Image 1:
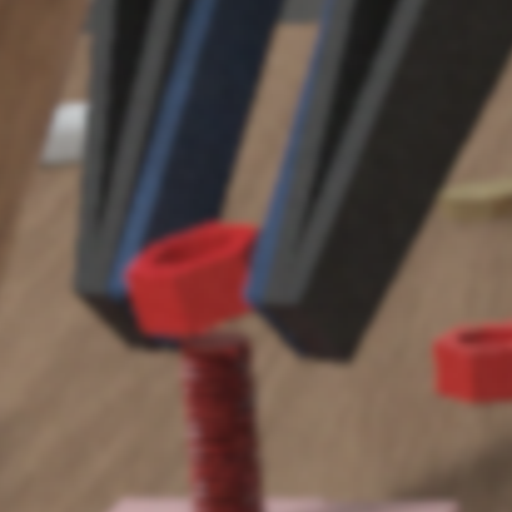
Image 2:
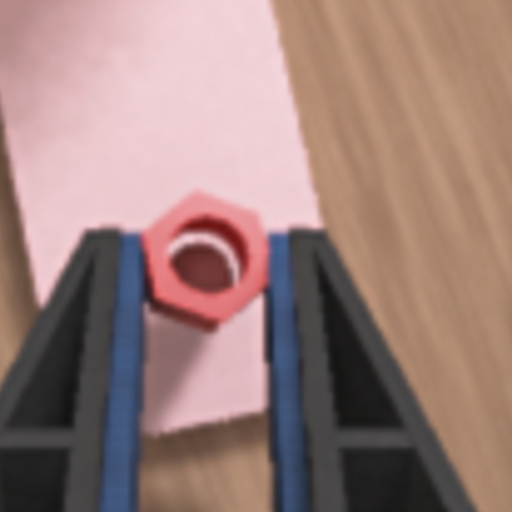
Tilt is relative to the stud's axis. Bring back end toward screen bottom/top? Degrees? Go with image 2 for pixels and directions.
Toward screen bottom, 9°
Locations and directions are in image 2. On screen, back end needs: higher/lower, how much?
Lower, 9°
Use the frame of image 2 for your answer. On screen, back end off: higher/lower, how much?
Higher, 9°
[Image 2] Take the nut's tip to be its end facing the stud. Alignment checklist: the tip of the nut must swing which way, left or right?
right
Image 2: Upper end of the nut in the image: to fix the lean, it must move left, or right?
left
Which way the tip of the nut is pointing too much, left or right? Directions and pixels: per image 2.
It points too much to the left.
